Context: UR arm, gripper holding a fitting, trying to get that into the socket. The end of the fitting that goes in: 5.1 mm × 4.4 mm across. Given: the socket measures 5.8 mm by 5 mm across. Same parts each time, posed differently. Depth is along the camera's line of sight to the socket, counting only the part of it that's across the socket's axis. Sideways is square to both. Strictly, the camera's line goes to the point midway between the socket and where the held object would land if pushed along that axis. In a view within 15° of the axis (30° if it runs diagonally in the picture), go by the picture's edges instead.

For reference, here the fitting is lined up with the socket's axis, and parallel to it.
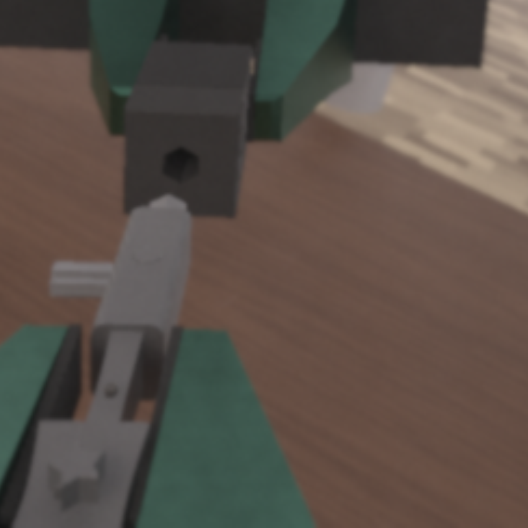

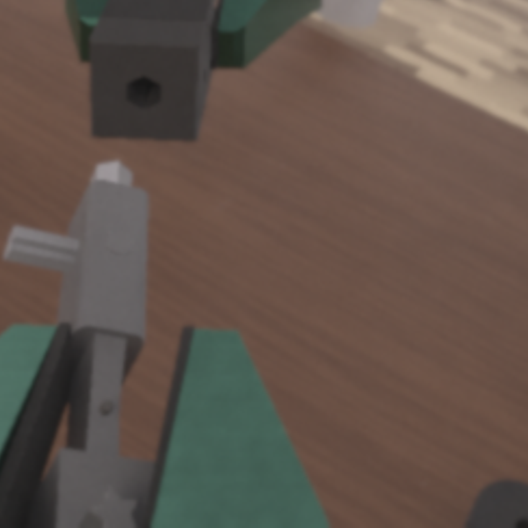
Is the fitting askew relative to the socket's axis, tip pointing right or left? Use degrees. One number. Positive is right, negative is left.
-10

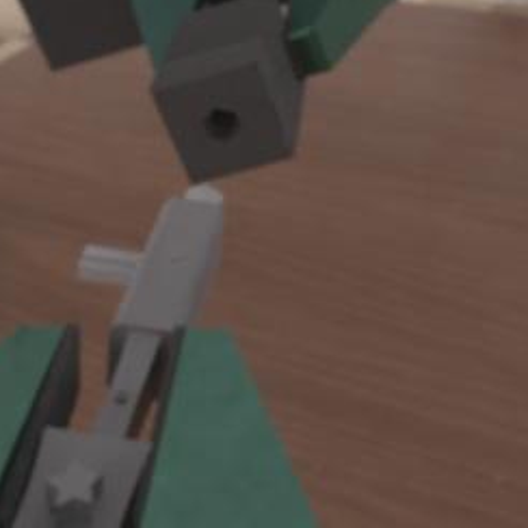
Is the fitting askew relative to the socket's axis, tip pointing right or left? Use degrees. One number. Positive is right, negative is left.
+3

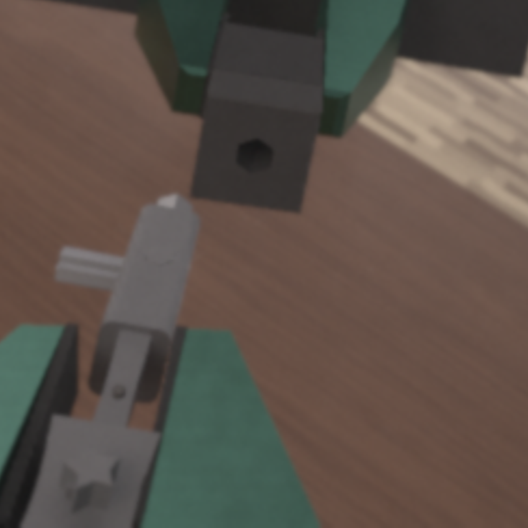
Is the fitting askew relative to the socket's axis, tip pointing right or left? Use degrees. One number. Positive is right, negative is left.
+1
